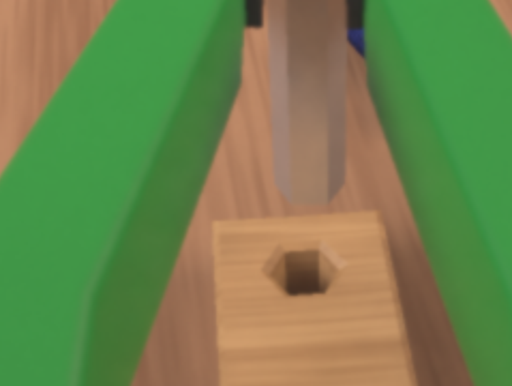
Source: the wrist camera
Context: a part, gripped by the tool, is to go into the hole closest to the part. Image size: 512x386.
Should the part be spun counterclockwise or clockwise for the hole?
Counterclockwise

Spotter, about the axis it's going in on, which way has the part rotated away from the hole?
Clockwise

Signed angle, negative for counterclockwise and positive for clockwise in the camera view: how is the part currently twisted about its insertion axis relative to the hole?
5°

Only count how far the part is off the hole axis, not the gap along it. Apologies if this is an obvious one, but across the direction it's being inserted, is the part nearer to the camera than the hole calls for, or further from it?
further

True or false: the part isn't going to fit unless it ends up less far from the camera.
True

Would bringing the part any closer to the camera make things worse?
No

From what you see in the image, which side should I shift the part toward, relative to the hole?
The left

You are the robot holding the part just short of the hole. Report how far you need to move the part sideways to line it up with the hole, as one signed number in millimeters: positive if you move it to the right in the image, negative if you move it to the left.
-1 mm

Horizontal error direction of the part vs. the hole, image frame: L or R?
R
